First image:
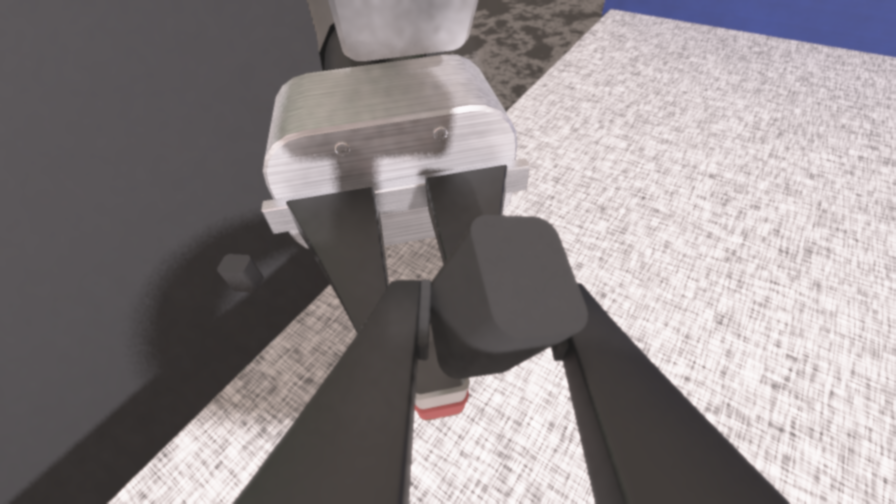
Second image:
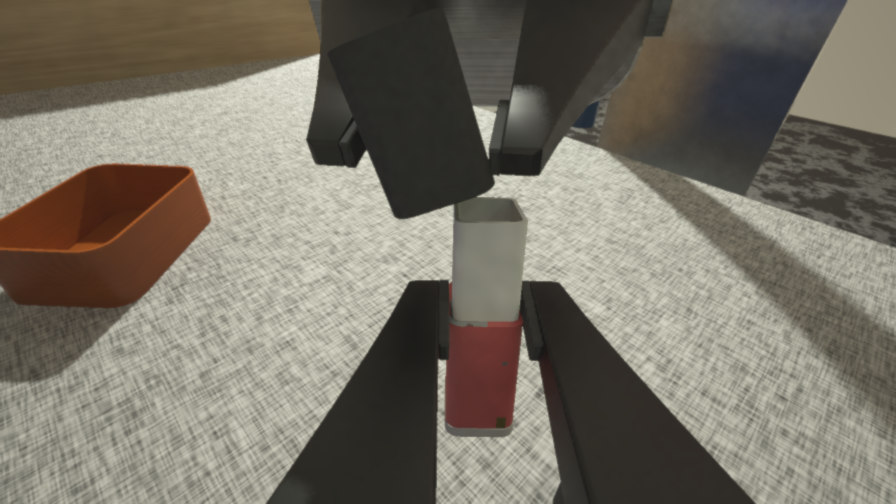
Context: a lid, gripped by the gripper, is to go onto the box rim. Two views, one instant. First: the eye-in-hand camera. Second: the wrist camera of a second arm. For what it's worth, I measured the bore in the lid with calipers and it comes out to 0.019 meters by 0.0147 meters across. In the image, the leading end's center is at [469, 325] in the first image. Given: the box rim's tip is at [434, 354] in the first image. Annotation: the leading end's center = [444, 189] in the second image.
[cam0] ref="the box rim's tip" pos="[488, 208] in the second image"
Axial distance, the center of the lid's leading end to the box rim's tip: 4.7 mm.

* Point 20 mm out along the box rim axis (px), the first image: [431, 331]
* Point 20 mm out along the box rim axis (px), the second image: [494, 100]
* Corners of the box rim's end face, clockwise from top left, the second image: [453, 196], [514, 197], [530, 223], [455, 222]
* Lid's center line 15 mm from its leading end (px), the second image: [416, 107]
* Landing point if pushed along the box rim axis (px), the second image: [444, 214]
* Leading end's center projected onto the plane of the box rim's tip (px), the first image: [468, 331]
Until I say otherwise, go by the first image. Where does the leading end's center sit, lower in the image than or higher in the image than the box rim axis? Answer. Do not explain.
Higher
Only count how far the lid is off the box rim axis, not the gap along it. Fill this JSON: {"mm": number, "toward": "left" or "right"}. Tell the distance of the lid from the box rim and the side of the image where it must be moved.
{"mm": 7.7, "toward": "left"}
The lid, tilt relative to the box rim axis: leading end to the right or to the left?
Left
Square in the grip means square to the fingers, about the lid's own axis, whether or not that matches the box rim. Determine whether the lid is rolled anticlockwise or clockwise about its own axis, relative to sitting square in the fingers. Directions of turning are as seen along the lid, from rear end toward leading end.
Anticlockwise
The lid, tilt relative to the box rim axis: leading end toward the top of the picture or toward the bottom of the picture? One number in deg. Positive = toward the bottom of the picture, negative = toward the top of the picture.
+5
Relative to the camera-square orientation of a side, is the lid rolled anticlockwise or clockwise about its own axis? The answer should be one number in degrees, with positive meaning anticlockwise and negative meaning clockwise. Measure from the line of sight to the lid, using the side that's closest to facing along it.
-33
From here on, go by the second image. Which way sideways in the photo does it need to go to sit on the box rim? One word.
right
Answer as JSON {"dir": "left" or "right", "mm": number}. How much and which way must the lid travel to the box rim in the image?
{"dir": "right", "mm": 8.4}
